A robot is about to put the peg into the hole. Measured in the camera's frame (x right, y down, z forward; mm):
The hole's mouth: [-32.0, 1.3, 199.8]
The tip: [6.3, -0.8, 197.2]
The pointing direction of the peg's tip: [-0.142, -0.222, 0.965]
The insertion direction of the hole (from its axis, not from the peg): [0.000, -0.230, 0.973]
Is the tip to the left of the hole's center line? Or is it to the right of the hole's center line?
Right
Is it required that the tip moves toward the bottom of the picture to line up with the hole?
Yes
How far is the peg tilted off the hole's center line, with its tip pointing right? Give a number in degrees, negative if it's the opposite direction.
-8
